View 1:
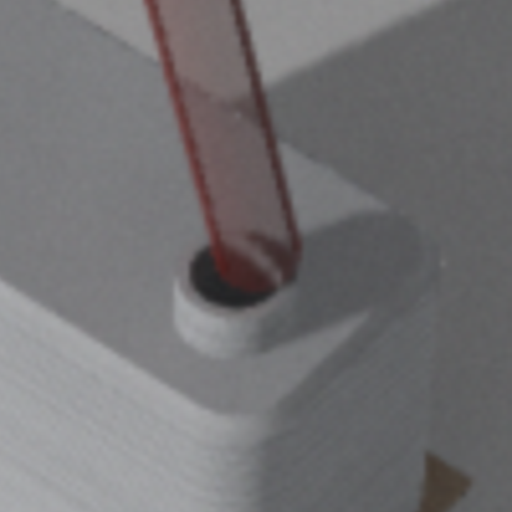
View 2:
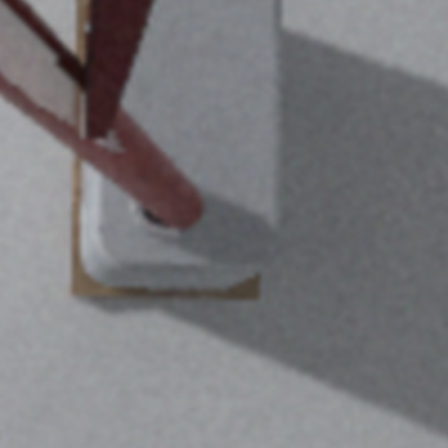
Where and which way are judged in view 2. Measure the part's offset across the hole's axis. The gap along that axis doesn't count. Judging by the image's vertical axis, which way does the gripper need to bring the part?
Up
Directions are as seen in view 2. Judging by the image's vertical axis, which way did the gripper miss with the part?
Down
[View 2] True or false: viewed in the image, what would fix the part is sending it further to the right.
False
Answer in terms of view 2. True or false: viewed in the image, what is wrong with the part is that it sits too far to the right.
True
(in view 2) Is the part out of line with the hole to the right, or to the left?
right
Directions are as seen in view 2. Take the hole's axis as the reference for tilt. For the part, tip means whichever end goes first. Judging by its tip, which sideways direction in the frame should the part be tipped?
Left
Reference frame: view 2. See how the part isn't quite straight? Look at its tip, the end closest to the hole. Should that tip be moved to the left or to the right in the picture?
Left
